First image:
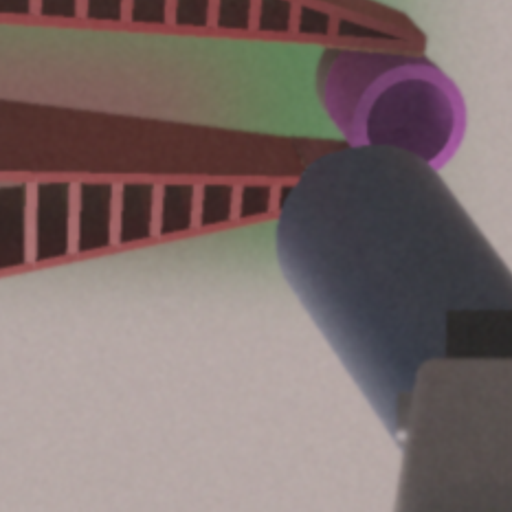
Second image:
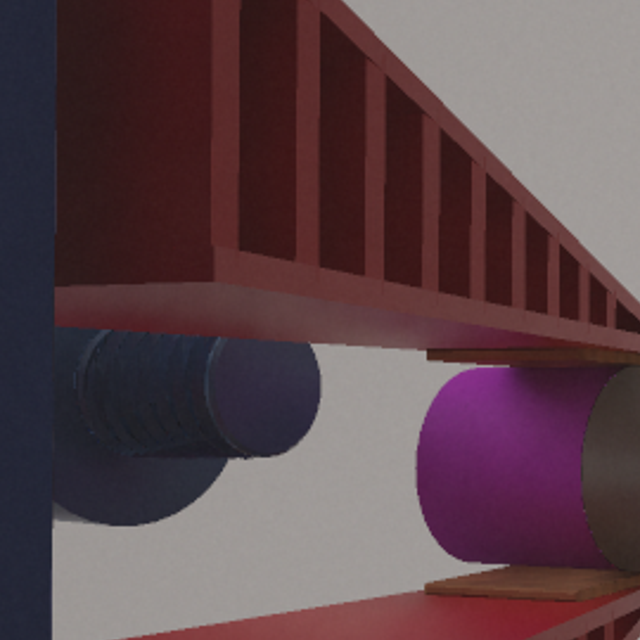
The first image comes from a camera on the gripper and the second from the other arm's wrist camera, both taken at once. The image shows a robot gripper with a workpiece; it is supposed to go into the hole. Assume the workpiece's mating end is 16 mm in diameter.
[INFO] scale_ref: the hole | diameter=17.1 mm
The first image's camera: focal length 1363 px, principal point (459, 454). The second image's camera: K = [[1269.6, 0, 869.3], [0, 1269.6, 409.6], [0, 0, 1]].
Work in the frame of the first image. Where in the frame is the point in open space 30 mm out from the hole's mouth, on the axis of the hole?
(463, 182)
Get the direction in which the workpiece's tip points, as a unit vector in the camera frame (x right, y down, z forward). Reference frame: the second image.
[0.94, 0.00, -0.34]
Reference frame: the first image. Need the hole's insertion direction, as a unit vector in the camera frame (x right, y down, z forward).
[-0.33, -0.52, 0.79]
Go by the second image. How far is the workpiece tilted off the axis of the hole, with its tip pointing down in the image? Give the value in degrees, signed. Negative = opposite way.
0
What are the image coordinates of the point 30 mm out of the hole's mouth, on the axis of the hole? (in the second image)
(276, 460)
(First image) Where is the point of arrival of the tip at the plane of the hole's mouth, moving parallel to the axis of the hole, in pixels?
(317, 164)
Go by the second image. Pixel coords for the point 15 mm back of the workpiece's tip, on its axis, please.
(164, 386)
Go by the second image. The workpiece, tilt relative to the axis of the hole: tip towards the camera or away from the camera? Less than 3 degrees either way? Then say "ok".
ok
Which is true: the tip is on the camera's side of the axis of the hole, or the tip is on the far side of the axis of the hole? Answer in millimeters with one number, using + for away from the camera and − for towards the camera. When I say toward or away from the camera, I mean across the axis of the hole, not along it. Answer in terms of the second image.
-16.9
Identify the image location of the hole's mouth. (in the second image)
(481, 465)
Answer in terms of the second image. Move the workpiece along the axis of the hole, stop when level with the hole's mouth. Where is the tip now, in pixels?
(379, 384)
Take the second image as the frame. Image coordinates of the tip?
(270, 385)
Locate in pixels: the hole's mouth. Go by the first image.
(410, 124)
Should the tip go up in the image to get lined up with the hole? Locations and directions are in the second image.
No
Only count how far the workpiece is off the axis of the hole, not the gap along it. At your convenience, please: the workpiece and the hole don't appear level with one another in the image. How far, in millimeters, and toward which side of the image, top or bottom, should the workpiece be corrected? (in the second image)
Toward the bottom, 8.6 mm
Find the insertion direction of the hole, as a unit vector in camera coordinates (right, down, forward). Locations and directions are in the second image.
[0.94, 0.00, -0.34]
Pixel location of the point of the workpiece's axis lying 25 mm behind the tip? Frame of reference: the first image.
(377, 248)
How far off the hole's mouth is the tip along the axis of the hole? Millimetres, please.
14.2 mm
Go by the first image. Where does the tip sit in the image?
(337, 192)
